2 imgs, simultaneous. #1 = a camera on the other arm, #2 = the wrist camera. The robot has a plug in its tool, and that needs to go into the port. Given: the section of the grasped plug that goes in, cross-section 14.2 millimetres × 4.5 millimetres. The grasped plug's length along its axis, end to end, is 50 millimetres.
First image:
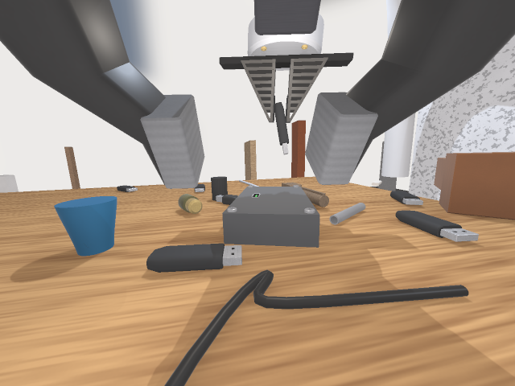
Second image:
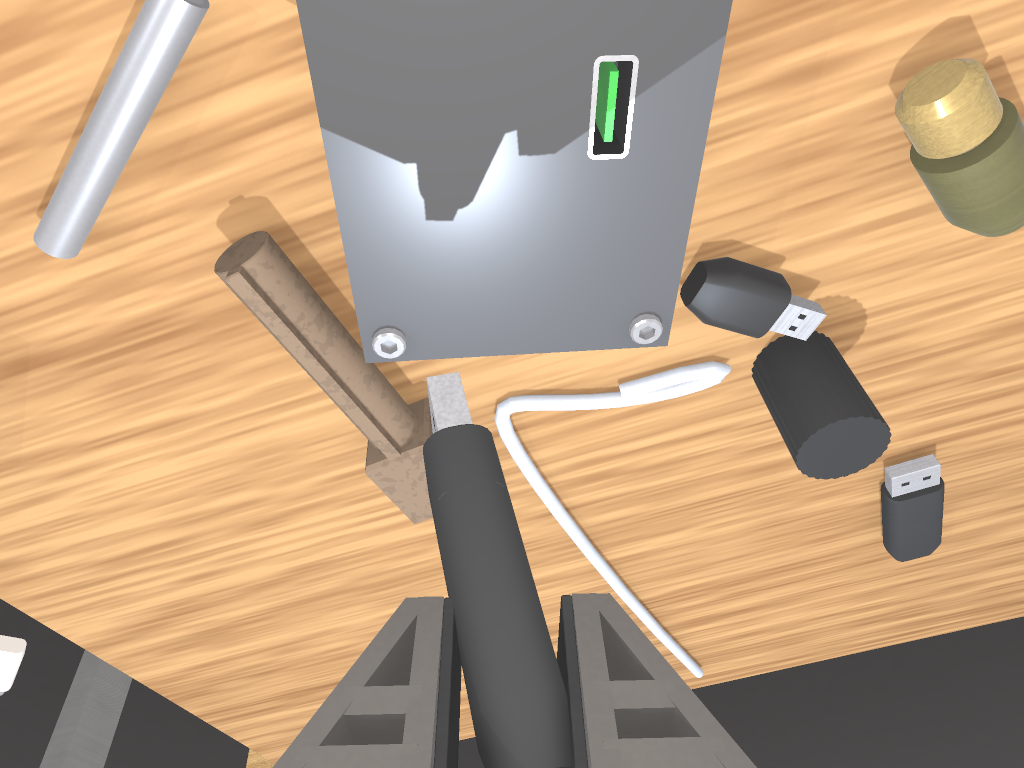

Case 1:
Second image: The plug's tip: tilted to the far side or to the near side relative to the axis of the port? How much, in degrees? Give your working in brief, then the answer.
Tip at [445, 407]
30 mm back along its center line: [491, 600]
If it were straight, that would be at [448, 597]
The difference has a component of 15.4 px to the far side
At about 4.87 px/mm, that's 15.4 / 4.87 = 3.2 mm
Its tail end leans asin(3.2 / 30) = 6° that way, so its tip points to the near side
So: Near side, 6°

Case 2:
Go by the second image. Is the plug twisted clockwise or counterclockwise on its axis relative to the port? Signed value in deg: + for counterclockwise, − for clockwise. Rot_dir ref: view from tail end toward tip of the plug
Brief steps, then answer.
Across its tip, its midline runs from [429, 410] to [461, 404]
Matched to the port, that would run from [429, 410] to [461, 404]
So it's rolled about 0°
So: 0

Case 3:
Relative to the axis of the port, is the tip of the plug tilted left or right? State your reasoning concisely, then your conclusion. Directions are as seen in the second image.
Tip at [445, 407]
30 mm back along its center line: [491, 600]
If it were straight, that would be at [448, 597]
The difference has a component of 37.4 px right
At about 8.77 px/mm, that's 37.4 / 8.77 = 4.3 mm
Its tail end leans asin(4.3 / 30) = 8° that way, so its tip points left
So: Left

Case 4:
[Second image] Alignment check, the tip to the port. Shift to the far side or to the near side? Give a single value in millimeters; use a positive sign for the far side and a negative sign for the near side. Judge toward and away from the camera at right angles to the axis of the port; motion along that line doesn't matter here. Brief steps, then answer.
The second image: tip at [445, 407], port at [612, 109]
The first image: tip at [286, 153], port at [256, 195]
Let g be the gap along the axis, d the offset away from the second image's camera, and s the offset to the right in the second image
s ≈ -33.2 mm
In the second image it looks 24.2 mm out along the axis: 0.42 g + 0.86 d + 0.3 s = 24.2
In the first image it looks 41.6 mm out along the axis: 0.98 g + 0.21 d - 0.01 s = 41.6
Solving: g = 37.5 mm, d = 21.4 mm
So: -21.4
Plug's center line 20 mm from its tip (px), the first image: [282, 134]
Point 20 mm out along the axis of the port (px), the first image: [255, 174]
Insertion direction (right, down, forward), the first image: [0.03, 0.98, 0.18]
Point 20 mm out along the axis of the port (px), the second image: [639, 166]
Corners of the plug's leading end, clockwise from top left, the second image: [425, 376], [458, 370], [463, 435], [433, 440]
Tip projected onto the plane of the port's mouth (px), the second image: [443, 262]
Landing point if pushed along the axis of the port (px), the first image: [285, 190]
